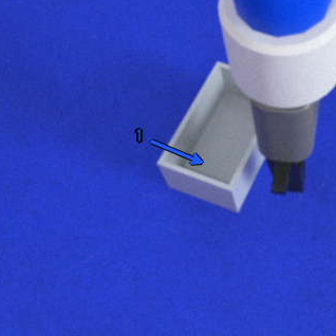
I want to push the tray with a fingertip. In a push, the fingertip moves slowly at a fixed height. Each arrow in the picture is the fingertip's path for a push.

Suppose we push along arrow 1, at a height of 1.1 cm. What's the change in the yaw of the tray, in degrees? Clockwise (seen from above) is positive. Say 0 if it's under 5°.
-21
